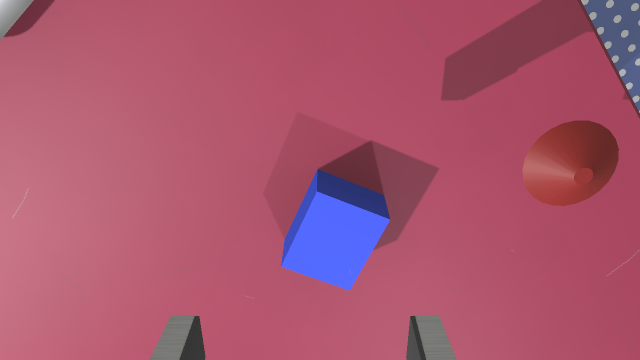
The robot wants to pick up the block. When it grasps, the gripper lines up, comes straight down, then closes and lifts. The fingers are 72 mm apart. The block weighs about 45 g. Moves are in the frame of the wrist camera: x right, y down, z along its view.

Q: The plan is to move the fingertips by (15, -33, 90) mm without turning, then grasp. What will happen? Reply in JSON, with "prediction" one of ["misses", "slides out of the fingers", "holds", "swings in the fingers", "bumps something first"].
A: {"prediction": "holds"}

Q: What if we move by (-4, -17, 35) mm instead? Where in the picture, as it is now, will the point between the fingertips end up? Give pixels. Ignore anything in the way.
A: (298, 270)

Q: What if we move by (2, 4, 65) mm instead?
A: (314, 301)
